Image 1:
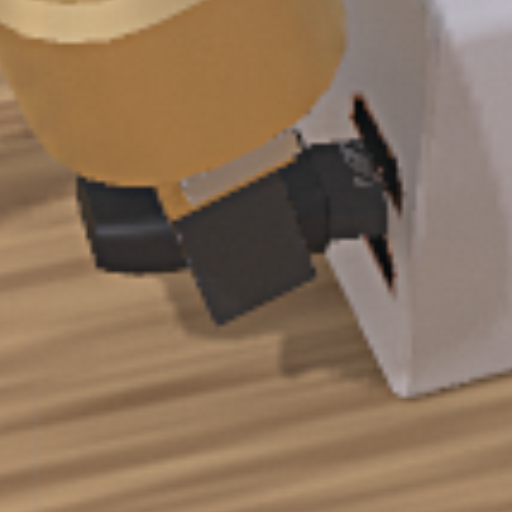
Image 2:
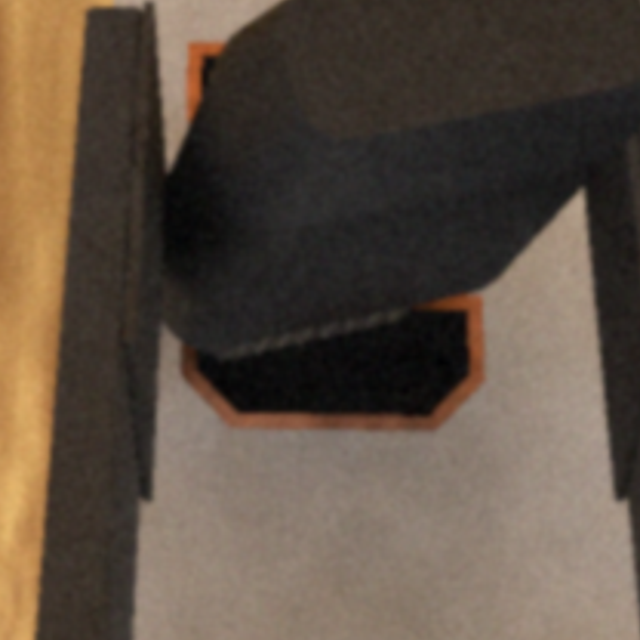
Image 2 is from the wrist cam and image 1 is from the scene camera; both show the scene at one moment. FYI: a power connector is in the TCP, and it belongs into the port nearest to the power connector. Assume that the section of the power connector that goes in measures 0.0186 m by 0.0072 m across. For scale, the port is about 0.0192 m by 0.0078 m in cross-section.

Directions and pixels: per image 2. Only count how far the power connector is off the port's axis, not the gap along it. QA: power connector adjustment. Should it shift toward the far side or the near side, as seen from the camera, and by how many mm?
Near side, 3.8 mm
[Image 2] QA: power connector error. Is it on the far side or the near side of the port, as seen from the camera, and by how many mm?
Far side, 3.8 mm
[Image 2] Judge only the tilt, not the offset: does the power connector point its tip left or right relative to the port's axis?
Left
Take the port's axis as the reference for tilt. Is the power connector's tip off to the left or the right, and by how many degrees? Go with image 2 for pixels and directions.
The left, 7.9°
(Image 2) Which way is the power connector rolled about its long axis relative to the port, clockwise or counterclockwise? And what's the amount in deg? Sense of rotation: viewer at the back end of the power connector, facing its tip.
Counterclockwise, 15.9°
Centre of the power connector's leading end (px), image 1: (373, 180)
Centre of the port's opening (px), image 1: (377, 147)
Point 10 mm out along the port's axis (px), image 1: (316, 162)
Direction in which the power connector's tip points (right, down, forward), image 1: [0.99, -0.10, 0.12]
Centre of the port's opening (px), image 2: (333, 360)
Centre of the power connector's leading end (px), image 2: (297, 291)
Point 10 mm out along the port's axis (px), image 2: (344, 316)
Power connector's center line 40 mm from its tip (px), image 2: (446, 70)
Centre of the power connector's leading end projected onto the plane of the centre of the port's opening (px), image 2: (295, 297)
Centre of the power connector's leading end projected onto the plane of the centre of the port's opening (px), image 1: (381, 178)
